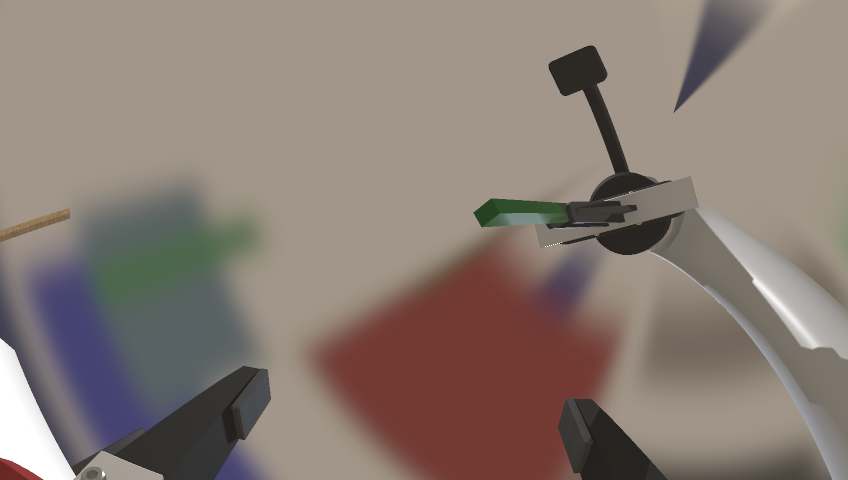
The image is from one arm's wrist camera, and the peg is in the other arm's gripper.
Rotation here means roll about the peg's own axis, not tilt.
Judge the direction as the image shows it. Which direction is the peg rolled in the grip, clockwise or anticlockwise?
Anticlockwise
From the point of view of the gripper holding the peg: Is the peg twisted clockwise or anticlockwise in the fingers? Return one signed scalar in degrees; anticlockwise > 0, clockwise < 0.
-18.7
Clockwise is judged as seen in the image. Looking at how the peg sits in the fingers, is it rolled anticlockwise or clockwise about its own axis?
Anticlockwise
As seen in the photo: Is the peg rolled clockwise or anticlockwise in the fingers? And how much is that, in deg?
Anticlockwise, 18.7°
